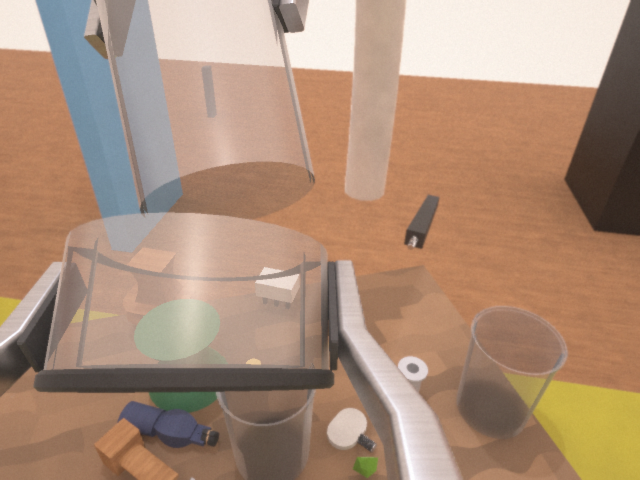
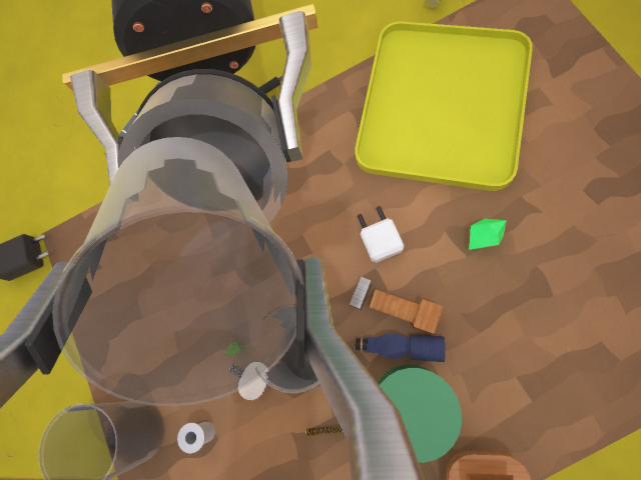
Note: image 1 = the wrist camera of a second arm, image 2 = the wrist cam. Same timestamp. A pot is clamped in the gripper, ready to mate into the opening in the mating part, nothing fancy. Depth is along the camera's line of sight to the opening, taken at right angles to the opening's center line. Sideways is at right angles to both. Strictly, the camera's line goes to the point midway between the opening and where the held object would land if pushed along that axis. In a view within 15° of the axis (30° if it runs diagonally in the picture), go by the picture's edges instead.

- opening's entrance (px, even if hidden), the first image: (205,255)
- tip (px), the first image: (231,199)
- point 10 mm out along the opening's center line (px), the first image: (207,224)
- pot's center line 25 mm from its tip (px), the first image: (216,127)
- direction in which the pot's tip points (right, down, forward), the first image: [0.24, 0.95, -0.21]
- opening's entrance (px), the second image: (204,179)
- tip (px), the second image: (181,200)
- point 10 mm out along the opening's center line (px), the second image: (202,190)
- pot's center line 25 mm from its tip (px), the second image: (183,226)
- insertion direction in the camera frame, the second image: [-0.09, -0.58, 0.81]
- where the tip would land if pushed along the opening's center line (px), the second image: (187,180)
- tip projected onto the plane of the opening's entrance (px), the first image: (228,254)
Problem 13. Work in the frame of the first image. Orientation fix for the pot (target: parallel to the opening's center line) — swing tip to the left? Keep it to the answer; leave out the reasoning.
yes
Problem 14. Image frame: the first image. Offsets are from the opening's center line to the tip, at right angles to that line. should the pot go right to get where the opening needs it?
no
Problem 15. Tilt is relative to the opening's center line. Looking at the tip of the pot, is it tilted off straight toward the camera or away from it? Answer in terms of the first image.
Away
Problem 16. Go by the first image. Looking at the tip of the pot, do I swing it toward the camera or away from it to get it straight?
Toward
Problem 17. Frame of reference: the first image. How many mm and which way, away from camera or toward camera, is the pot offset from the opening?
3 mm toward the camera.
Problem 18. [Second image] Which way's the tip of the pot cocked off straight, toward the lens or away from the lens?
Away
